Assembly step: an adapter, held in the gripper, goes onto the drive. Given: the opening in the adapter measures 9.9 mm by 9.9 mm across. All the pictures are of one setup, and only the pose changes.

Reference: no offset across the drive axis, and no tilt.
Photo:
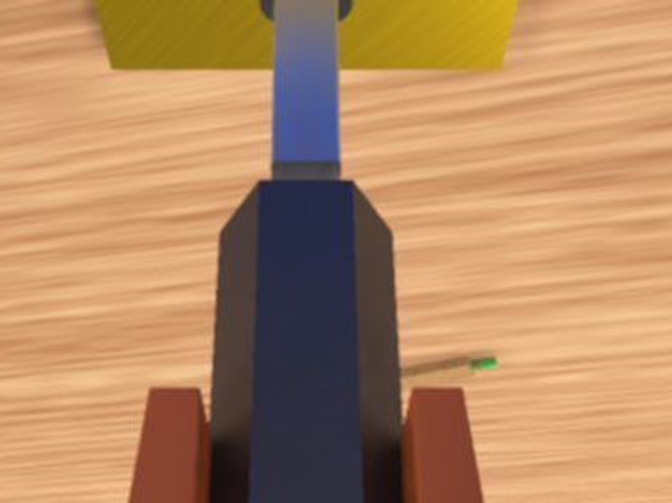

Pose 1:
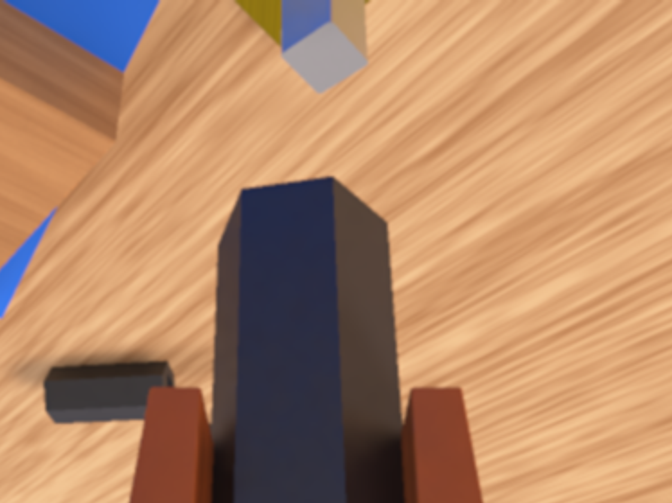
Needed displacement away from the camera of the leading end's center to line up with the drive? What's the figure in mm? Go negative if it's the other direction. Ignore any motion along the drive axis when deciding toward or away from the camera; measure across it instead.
-2.5
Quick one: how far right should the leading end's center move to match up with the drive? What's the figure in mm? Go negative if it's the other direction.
3.6
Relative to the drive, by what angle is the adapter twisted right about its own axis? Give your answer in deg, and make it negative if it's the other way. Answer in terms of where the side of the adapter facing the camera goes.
28

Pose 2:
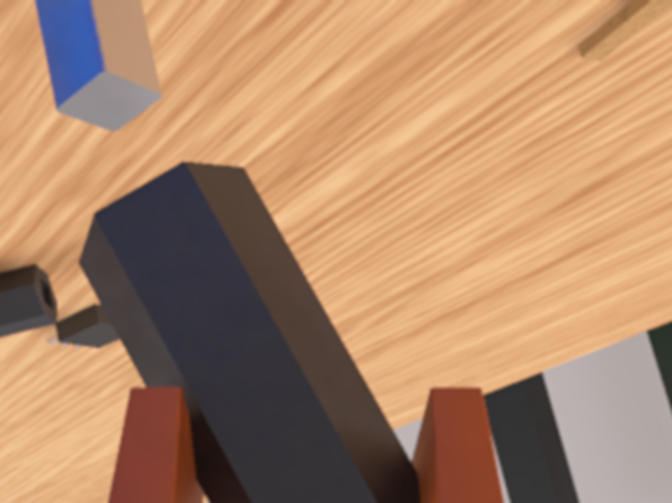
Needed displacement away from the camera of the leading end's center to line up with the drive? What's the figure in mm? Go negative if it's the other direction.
-2.2
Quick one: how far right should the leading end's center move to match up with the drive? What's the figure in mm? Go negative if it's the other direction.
-3.1
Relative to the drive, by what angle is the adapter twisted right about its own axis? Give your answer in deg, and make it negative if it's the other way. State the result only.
31

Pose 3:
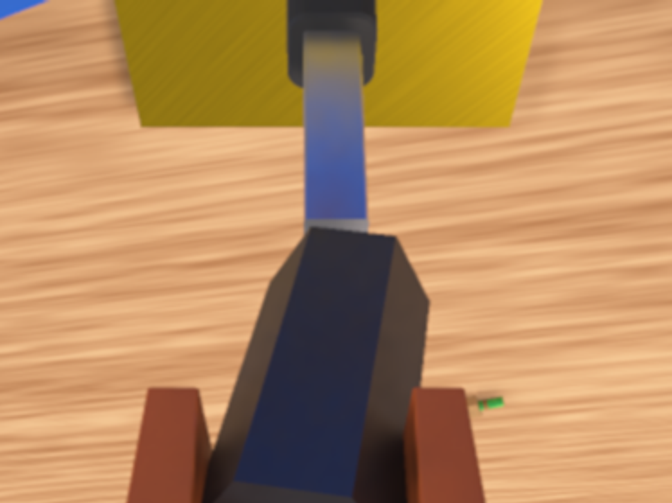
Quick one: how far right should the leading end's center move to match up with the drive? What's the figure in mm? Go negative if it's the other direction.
-1.8
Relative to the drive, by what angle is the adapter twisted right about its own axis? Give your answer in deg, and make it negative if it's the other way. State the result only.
0

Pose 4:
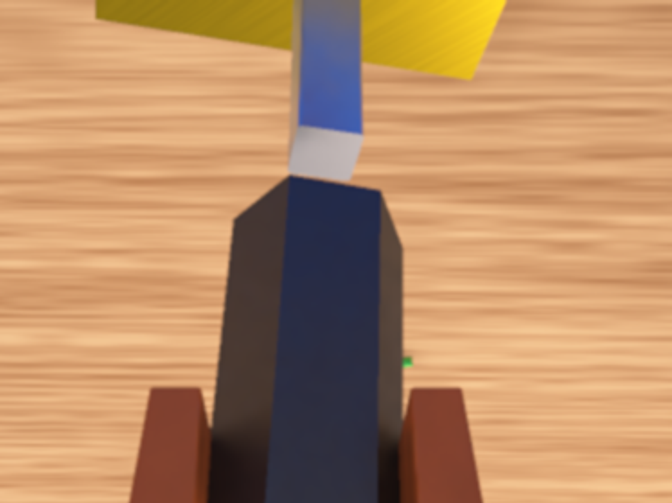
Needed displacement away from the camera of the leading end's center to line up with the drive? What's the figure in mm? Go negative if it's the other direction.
1.9
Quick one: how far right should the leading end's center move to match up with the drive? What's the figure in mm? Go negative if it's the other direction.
0.6
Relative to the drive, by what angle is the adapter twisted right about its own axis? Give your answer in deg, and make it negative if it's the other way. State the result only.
1

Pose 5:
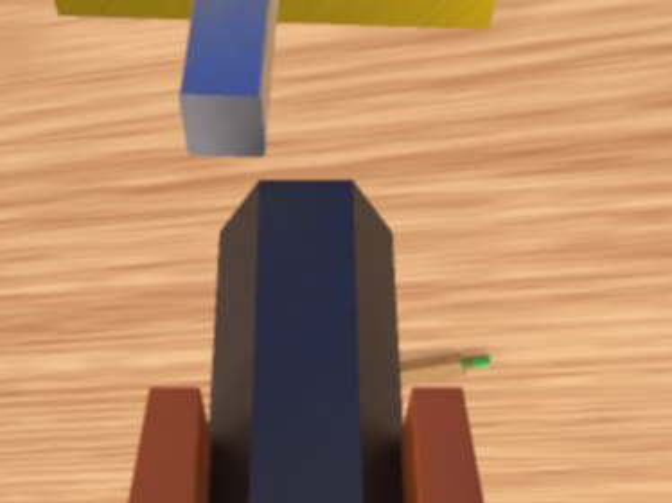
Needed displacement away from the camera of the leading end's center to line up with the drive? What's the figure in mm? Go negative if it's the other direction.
-16.3
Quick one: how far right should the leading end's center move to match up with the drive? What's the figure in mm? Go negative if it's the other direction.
-11.4
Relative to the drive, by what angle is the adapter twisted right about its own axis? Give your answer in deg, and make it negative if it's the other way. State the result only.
0
